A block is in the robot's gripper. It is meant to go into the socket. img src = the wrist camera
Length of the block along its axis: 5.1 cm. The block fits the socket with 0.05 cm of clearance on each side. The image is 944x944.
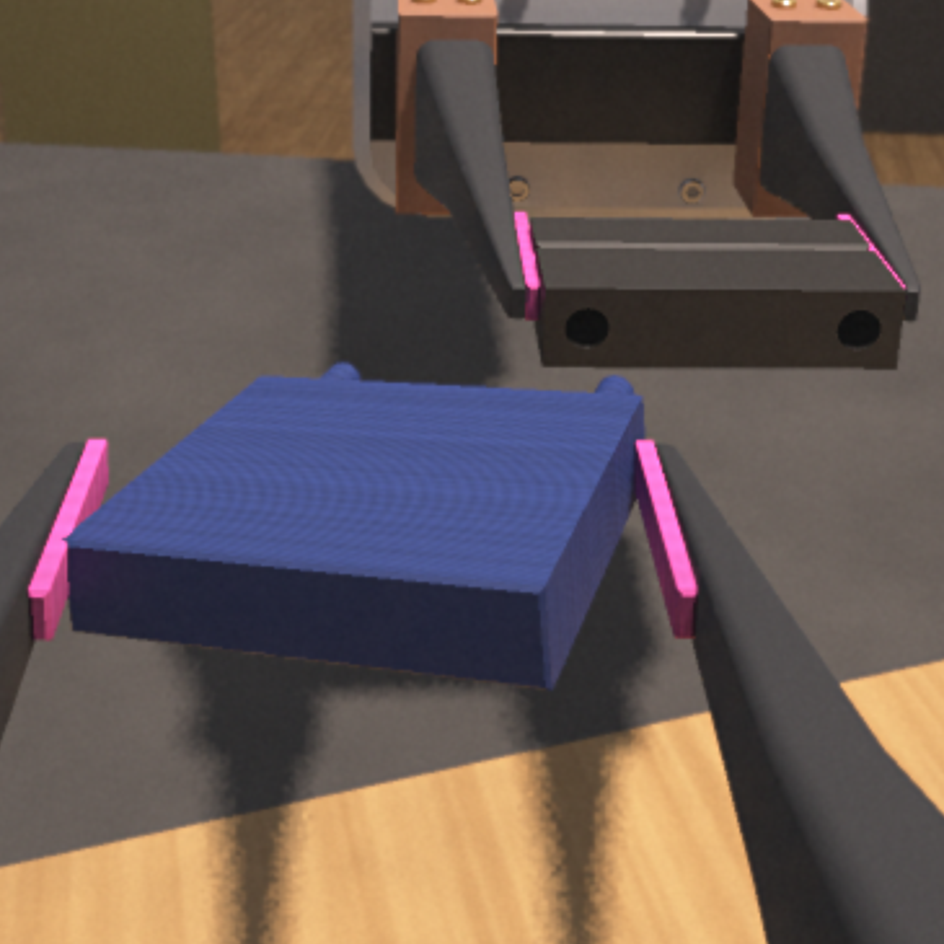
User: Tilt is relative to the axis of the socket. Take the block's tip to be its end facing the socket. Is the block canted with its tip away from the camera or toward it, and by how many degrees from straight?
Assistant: Tip away from the camera, 12°

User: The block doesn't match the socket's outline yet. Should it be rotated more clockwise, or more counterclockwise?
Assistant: It should be rotated more clockwise.

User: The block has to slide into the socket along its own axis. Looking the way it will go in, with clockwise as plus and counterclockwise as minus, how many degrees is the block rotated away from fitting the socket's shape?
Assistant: -7°

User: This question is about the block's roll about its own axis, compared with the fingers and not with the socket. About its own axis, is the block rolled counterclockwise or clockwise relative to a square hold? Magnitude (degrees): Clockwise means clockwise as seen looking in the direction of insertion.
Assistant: Counterclockwise, 6 degrees

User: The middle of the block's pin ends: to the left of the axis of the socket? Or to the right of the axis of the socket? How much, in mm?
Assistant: Left, 30 mm

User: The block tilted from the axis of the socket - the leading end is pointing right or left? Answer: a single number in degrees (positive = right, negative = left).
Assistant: 18

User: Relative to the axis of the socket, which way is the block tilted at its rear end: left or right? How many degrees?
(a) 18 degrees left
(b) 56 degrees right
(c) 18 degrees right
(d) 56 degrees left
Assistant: a
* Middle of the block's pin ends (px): [477, 384]
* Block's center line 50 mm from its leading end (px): [296, 606]
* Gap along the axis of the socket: 6 mm
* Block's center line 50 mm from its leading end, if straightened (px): [505, 686]
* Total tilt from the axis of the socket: 22 degrees
